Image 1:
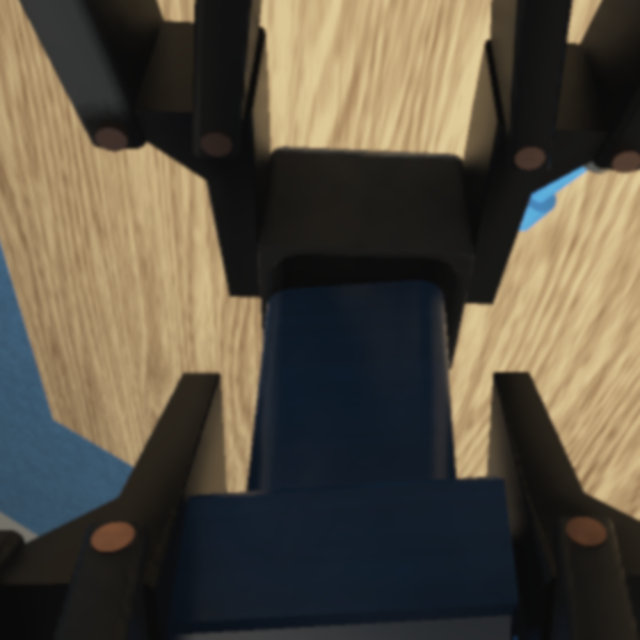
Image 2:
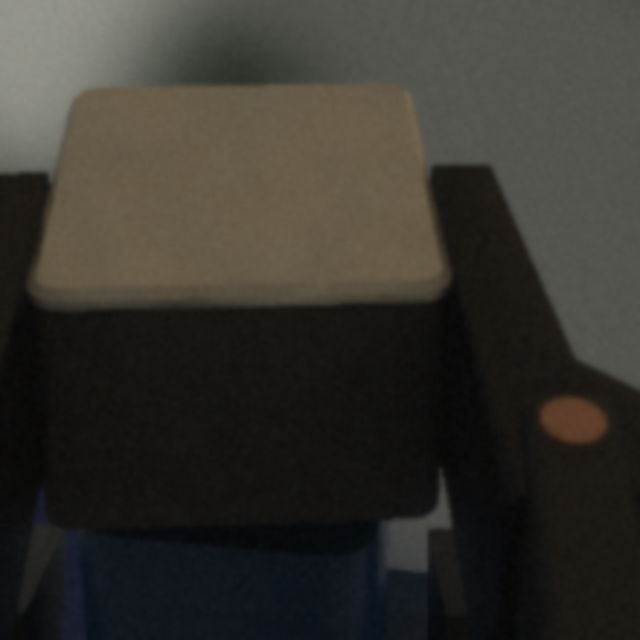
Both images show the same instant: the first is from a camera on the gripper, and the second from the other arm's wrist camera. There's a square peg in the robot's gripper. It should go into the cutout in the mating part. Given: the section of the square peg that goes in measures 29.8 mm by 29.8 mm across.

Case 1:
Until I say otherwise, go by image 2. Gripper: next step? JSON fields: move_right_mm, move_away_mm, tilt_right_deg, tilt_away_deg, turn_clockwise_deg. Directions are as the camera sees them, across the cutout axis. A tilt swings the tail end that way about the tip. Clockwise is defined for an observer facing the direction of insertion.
{"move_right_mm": 0.1, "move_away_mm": 0.8, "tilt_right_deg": 0, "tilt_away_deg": 0, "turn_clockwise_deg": 9}
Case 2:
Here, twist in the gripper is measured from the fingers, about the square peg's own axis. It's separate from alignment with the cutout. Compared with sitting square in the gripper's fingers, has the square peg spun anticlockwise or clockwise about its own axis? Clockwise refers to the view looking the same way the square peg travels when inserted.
anticlockwise
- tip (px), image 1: (362, 338)
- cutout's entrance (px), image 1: (362, 317)
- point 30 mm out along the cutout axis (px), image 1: (360, 472)
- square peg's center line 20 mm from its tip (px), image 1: (360, 441)
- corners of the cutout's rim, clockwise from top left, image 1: (270, 255), (461, 262), (440, 369), (275, 365)
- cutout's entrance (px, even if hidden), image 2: (244, 389)
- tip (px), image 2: (244, 434)
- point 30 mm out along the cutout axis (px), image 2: (247, 608)
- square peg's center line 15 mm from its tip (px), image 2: (245, 545)
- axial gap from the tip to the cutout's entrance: 5.1 mm
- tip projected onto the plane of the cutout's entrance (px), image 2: (243, 394)
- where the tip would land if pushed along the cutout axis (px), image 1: (362, 314)
